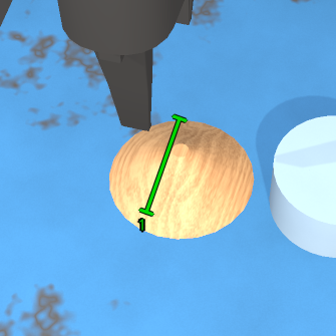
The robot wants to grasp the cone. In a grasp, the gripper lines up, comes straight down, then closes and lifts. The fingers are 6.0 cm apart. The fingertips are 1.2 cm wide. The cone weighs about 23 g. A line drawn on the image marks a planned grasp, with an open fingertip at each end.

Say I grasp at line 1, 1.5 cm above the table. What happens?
It slips out of the fingers as they lift.
